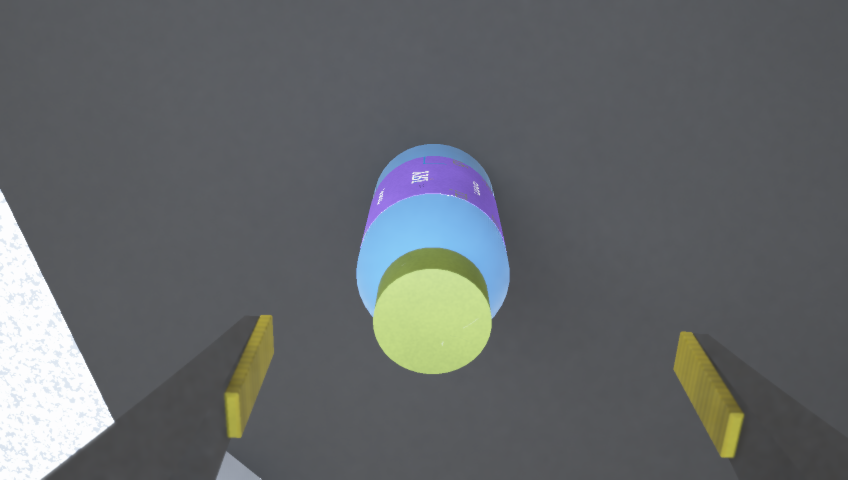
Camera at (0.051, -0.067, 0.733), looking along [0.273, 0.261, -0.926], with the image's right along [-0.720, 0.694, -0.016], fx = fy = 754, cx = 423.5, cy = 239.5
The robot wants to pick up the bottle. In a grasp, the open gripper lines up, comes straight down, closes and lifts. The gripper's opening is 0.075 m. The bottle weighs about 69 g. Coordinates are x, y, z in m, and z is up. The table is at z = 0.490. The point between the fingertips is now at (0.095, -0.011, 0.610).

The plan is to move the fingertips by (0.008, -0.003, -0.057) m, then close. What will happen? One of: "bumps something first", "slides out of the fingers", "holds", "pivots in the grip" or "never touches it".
slides out of the fingers
